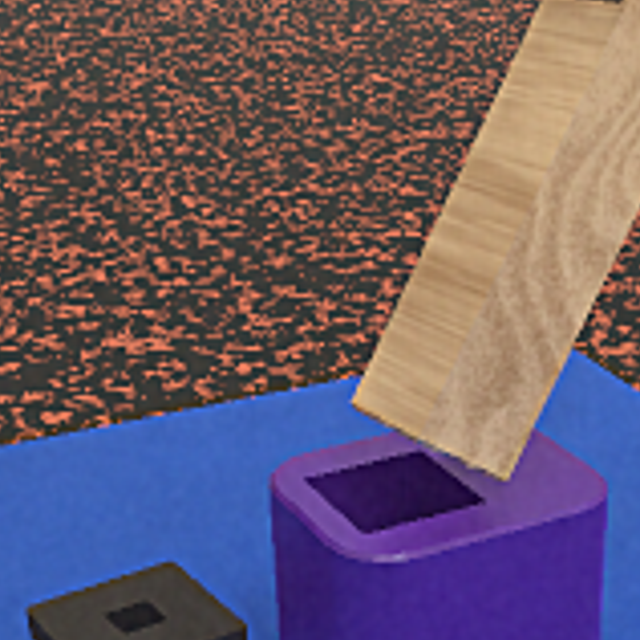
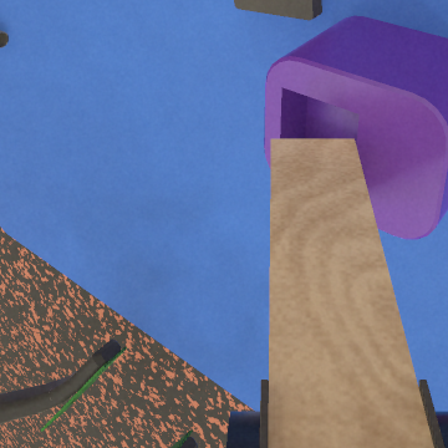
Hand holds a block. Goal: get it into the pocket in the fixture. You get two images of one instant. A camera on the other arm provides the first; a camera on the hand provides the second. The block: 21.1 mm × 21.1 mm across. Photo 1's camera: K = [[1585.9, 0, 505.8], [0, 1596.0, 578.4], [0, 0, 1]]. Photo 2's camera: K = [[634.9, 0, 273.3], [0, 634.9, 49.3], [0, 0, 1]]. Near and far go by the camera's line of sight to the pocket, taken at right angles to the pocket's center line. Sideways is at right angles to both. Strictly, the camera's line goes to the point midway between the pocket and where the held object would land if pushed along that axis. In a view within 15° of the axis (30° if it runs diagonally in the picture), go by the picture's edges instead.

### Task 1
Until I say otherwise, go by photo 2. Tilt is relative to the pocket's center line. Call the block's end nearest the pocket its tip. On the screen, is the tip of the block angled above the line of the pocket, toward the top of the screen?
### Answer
Yes
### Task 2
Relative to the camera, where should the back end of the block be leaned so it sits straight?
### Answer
Away from the camera
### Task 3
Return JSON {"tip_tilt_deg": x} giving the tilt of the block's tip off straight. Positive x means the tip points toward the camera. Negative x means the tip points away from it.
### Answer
{"tip_tilt_deg": -26}
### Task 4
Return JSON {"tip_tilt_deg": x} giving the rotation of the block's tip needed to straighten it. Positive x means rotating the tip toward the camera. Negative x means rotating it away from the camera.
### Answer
{"tip_tilt_deg": 26}
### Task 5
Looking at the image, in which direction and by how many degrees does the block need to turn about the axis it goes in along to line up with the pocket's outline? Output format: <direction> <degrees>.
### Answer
clockwise 3
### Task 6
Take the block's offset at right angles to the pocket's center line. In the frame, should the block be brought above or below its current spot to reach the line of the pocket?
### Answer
Above
